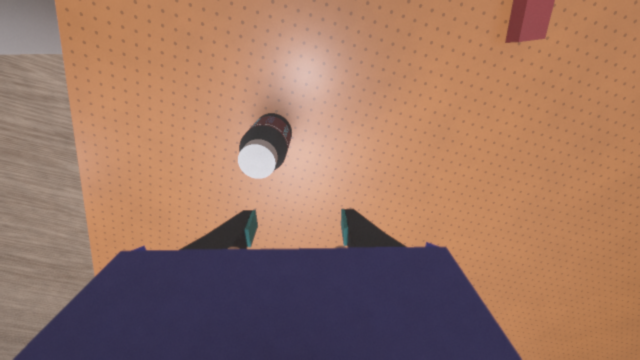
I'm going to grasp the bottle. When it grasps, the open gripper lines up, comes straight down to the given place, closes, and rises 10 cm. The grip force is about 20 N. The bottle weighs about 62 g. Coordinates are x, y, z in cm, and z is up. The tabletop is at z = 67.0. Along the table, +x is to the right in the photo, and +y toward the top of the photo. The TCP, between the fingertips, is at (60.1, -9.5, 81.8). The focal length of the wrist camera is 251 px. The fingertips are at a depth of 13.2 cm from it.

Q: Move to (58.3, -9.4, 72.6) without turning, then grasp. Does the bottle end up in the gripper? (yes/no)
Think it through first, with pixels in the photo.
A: Open fingertips: (258, 154) and (310, 154)
Their height above the table: 5.6 cm
Way in: a finger hits the bottle at (249, 159).
Answer: no
